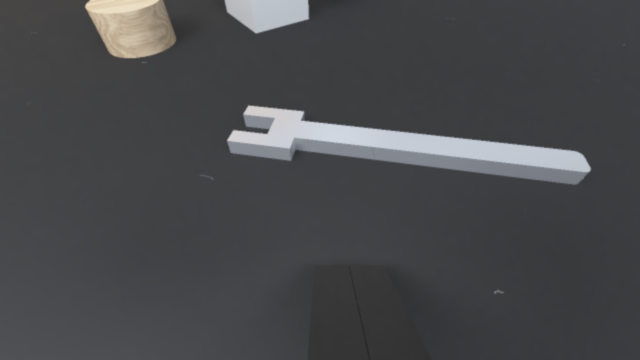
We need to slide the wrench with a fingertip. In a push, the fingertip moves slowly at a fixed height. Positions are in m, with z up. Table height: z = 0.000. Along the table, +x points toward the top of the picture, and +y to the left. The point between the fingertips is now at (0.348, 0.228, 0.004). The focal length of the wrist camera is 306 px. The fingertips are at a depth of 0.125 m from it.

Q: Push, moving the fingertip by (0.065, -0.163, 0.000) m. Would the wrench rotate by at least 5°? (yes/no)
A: no
